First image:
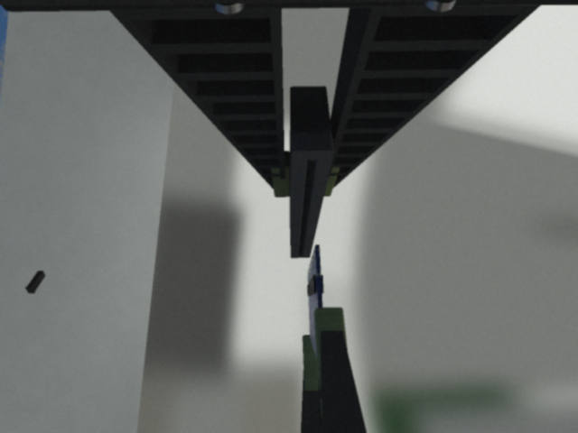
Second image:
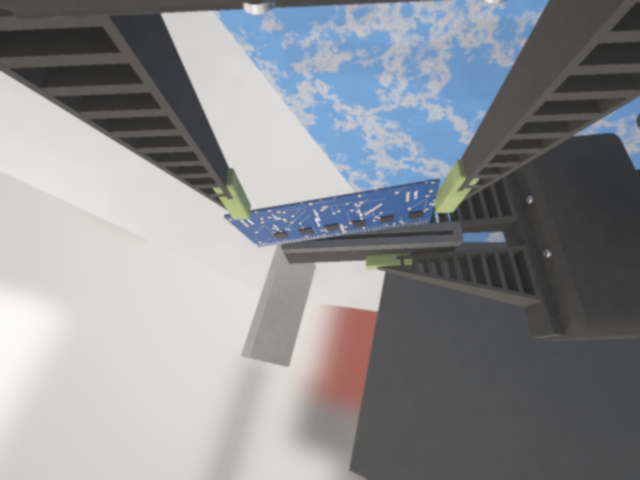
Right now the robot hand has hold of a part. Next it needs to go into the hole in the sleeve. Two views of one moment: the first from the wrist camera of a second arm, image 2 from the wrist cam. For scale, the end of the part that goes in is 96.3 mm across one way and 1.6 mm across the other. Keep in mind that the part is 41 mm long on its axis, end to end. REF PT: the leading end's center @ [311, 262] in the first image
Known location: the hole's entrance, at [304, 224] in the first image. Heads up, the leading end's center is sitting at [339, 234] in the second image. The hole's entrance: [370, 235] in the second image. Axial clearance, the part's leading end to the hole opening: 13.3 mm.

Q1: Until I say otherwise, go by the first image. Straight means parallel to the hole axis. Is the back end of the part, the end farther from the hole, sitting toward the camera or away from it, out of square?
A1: Away from it

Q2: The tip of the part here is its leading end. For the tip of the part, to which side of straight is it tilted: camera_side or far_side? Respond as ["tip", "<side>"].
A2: ["tip", "camera_side"]

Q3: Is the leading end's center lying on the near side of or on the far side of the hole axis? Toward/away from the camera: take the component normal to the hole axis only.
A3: Far side

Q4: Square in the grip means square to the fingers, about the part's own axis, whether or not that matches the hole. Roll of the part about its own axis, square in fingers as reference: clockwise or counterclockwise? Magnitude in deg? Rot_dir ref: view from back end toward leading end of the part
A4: 2° counterclockwise

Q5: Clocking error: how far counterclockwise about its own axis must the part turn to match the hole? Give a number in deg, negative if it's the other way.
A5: -2

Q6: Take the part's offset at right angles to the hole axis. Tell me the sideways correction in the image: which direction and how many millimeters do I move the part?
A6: Left, 2.5 mm

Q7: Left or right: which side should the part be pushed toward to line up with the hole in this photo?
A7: left
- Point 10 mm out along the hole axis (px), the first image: [305, 244]
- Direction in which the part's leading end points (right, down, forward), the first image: [-0.02, -0.96, 0.29]
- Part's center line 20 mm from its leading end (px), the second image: [333, 219]
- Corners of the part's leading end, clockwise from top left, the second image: [262, 244], [424, 220], [424, 223], [262, 246]
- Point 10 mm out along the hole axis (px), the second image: [371, 228]
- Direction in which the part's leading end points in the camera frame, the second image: [0.22, 0.37, 0.90]
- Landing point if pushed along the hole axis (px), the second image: [339, 243]
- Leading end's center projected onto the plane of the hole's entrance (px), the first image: [310, 238]
